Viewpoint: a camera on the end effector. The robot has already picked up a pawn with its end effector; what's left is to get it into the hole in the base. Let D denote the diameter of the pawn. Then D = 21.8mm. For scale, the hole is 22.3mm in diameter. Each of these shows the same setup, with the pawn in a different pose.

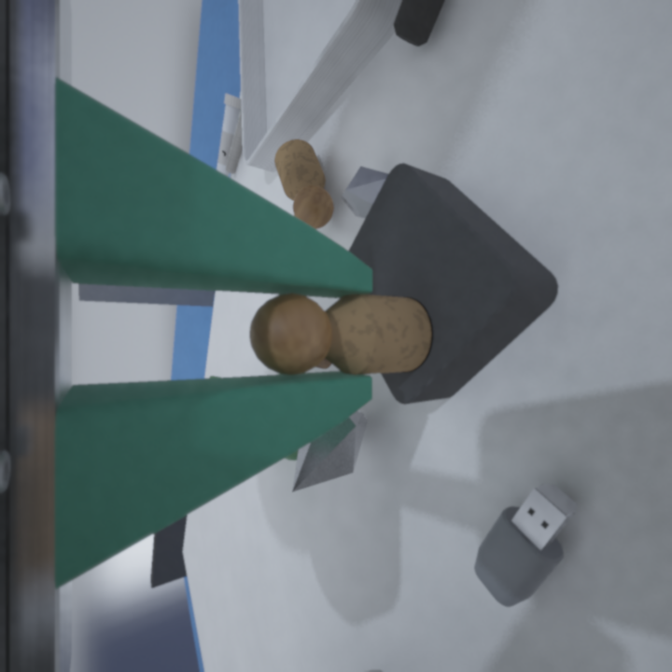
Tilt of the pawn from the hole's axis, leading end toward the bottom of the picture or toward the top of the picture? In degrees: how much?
0°

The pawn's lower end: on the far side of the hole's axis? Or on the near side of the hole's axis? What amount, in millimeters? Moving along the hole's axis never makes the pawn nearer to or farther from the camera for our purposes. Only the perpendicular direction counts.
0.0 mm

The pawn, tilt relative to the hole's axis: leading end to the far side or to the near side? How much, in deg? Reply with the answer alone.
0°
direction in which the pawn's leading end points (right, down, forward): [0.84, 0.00, 0.55]

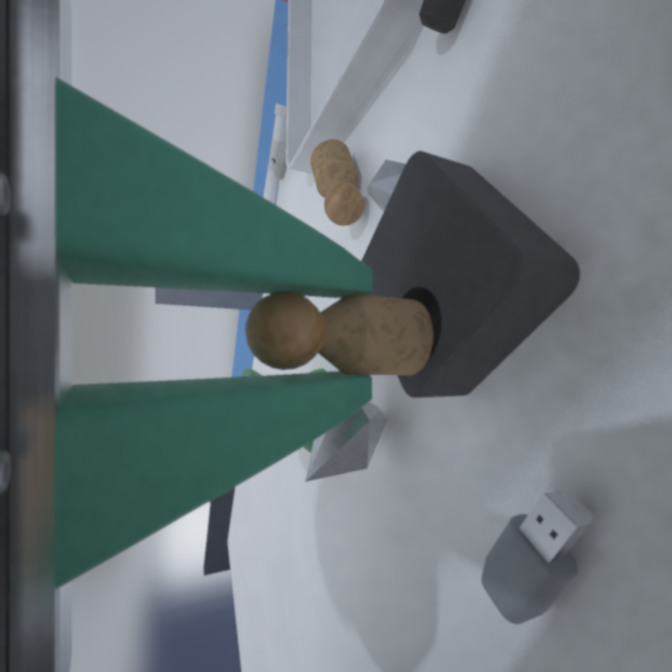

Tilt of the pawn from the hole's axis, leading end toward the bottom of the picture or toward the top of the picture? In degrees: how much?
0°

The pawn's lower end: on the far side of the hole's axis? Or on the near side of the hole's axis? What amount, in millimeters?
far side, 1.0 mm

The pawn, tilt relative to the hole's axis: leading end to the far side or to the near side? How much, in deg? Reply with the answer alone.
0°
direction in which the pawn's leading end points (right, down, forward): [0.91, 0.05, 0.40]

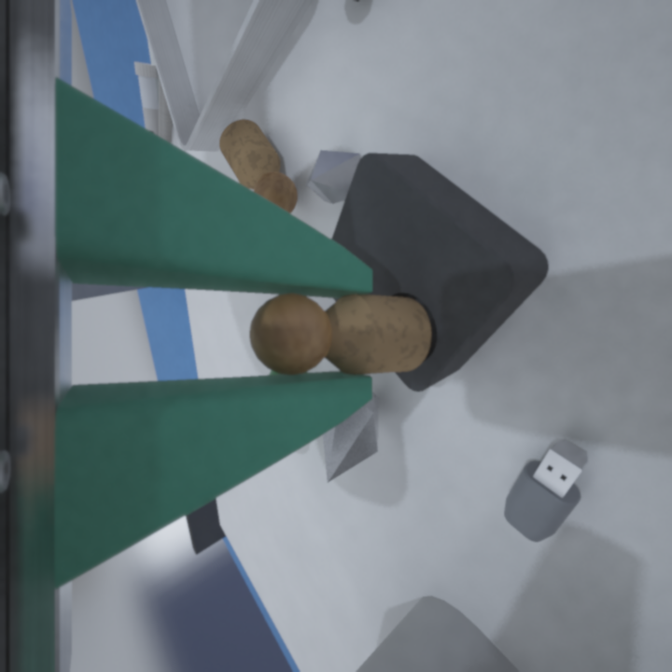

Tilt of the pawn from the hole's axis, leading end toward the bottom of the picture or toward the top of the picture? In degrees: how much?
down, 16°

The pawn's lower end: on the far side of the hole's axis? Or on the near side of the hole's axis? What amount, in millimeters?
near side, 1.1 mm
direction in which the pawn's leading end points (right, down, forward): [0.84, 0.00, 0.55]

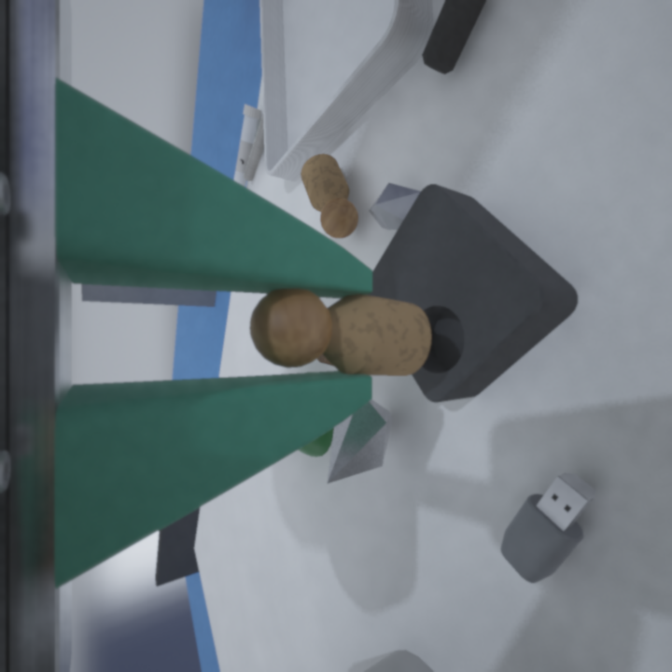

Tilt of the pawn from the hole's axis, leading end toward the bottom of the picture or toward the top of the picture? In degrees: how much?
down, 5°

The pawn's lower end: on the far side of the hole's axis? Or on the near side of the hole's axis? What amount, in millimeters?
near side, 2.4 mm

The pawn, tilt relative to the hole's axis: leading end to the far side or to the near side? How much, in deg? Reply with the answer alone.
0°
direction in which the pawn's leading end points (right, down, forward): [0.84, 0.08, 0.54]
